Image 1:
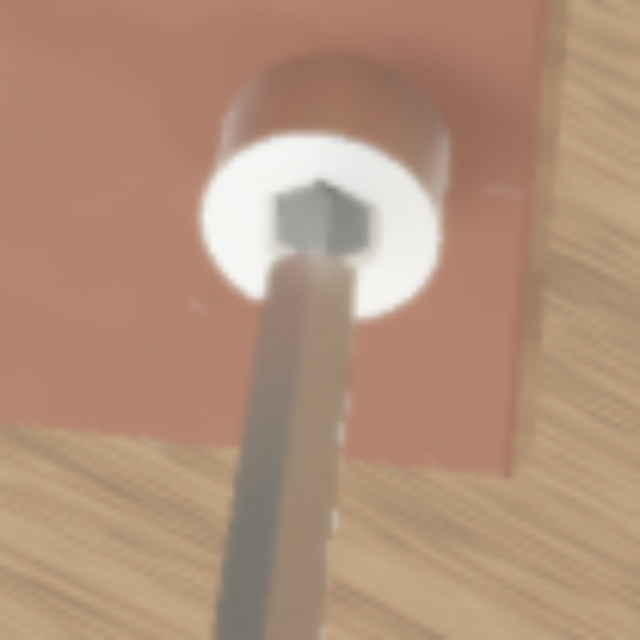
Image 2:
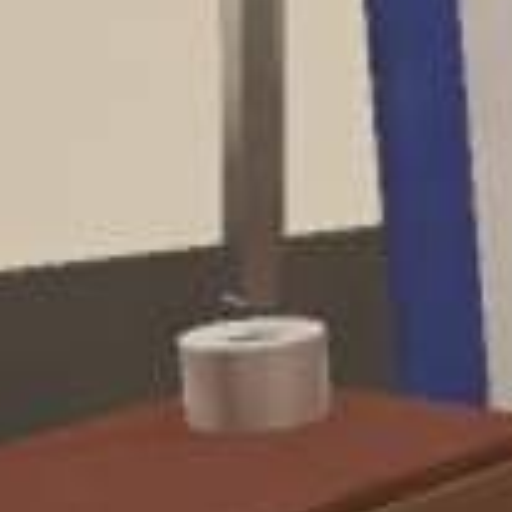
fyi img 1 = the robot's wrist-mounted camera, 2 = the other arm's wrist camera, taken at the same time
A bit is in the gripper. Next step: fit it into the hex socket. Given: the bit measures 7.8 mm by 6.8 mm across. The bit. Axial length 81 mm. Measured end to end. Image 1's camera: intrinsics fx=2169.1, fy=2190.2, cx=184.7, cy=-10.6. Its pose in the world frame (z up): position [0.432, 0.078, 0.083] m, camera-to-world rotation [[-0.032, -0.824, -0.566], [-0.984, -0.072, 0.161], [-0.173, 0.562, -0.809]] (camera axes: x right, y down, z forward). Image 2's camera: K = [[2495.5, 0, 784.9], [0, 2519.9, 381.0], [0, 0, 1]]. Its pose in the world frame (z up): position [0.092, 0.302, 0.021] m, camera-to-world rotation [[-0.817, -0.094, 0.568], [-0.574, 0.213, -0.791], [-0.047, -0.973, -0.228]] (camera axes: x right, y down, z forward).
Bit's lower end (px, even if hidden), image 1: (313, 279)
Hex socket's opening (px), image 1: (320, 230)
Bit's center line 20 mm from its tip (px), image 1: (285, 502)
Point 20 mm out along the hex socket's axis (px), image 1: (284, 423)
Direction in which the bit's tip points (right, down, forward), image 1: [0.14, -0.64, 0.75]
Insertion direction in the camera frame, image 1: [0.17, -0.56, 0.81]
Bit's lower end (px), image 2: (253, 298)
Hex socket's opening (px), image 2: (251, 333)
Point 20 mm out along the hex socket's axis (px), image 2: (236, 173)
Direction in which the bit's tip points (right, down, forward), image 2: [-0.05, 0.96, 0.26]
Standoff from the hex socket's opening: 4.5 mm
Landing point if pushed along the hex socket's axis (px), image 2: (256, 334)
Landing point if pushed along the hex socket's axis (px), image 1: (320, 239)

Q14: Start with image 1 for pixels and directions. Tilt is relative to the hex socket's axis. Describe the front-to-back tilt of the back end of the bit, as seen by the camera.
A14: Leaning away from the camera

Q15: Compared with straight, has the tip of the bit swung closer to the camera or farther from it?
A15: closer

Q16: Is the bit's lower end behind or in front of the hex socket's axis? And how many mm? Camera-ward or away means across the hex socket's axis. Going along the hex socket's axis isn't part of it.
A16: 0.8 mm behind
